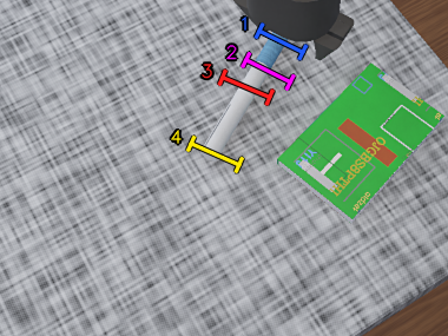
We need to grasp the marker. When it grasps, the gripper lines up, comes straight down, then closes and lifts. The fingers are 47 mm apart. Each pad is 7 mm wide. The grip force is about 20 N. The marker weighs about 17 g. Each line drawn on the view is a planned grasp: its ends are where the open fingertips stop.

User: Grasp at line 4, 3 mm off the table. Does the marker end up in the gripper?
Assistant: Yes
